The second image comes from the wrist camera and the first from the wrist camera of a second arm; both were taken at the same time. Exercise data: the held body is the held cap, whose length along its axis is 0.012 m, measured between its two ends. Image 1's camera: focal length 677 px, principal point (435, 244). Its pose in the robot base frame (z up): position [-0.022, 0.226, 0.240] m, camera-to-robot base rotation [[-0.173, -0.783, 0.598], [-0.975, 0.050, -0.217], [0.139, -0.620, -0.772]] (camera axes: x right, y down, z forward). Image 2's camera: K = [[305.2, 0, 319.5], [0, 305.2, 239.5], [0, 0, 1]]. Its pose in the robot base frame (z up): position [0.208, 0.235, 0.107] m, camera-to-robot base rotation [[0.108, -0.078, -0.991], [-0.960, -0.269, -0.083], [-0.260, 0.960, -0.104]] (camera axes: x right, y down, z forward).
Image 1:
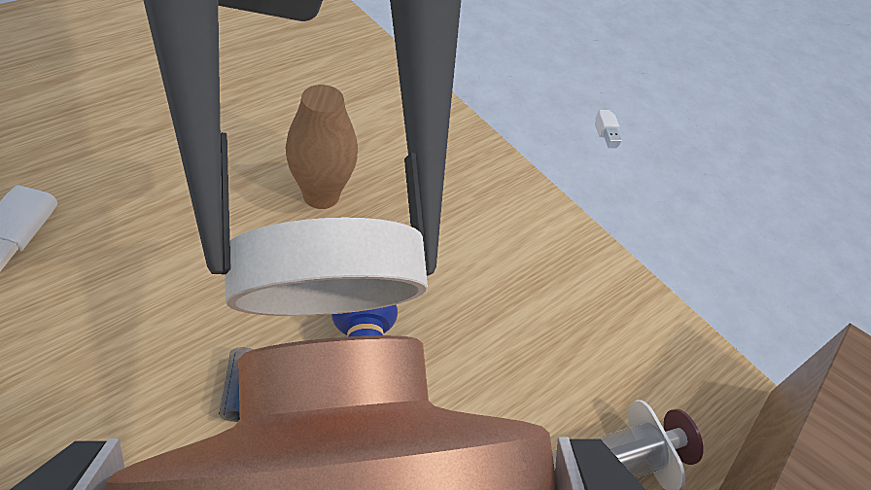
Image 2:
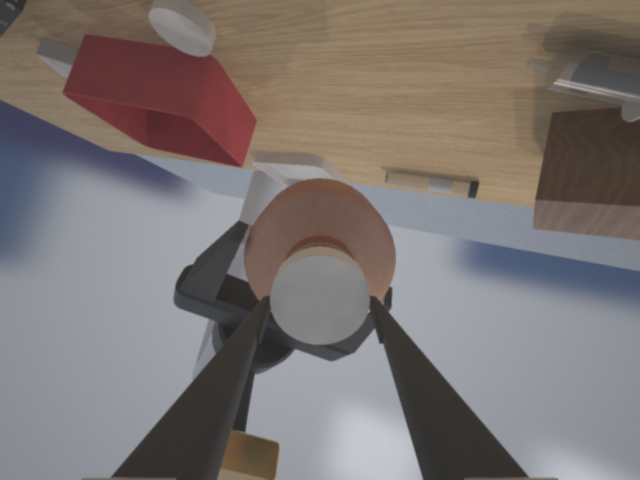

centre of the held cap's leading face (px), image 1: (329, 298)
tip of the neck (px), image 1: (332, 349)
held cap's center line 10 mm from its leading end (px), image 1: (326, 254)
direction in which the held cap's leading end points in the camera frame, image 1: [0.10, 0.96, -0.25]
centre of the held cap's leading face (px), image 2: (320, 289)
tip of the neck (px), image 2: (320, 279)
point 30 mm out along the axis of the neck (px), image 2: (320, 310)
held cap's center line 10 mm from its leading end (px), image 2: (320, 300)
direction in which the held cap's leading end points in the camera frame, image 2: [0.00, -0.31, 0.95]
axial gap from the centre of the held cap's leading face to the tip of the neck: 11.1 mm
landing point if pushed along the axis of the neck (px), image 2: (320, 279)
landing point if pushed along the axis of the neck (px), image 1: (332, 349)
